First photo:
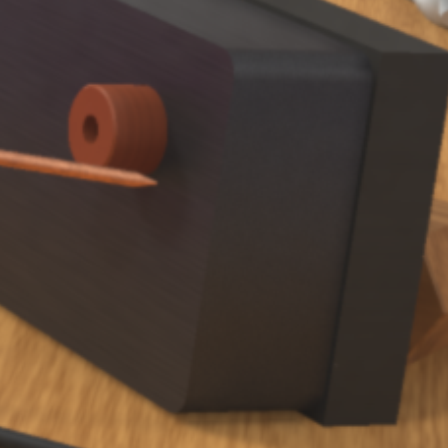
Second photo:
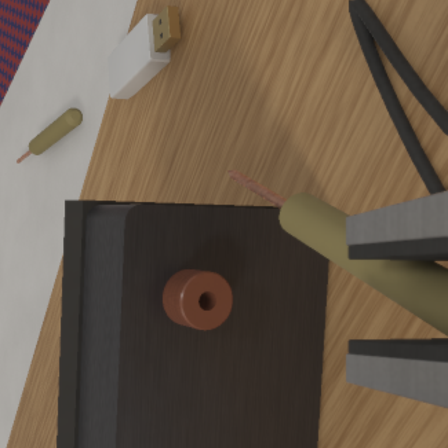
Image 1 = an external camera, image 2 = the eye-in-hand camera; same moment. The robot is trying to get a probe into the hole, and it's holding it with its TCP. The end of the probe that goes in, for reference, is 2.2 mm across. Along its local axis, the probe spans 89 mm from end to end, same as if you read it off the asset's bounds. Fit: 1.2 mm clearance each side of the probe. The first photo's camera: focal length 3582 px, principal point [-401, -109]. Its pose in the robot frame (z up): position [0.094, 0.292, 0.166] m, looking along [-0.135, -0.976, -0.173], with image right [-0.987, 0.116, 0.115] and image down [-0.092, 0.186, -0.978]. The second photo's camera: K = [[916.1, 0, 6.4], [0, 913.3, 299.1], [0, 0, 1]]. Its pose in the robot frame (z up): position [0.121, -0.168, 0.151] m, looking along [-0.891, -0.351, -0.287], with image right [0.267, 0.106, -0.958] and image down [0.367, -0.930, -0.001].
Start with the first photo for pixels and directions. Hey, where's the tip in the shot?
[156, 183]
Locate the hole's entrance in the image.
[90, 129]
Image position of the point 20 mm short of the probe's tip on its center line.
[27, 162]
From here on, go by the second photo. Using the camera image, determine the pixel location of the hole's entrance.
[207, 301]
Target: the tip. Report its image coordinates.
[228, 171]
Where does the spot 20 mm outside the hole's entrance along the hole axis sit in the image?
[252, 310]
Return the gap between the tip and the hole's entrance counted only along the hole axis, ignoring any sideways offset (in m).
0.007 m
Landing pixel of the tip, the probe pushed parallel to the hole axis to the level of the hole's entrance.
[213, 172]
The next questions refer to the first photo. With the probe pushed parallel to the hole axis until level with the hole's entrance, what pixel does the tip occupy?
[195, 183]
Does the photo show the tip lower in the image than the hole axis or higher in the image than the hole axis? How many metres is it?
Lower, 0.008 m
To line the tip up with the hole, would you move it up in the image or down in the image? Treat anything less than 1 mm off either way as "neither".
Up
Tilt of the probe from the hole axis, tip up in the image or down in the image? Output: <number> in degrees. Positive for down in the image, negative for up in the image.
8
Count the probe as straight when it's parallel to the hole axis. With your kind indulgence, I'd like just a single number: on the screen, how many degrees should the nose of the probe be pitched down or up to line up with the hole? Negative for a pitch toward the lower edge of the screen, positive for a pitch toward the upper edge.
+8°
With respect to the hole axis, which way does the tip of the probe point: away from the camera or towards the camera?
Towards
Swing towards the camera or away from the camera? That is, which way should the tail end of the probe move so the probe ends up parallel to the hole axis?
Towards
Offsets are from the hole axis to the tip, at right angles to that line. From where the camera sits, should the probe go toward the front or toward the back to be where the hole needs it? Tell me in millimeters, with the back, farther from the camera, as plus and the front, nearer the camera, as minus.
+30 mm
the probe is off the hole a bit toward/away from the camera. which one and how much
toward, 30 mm
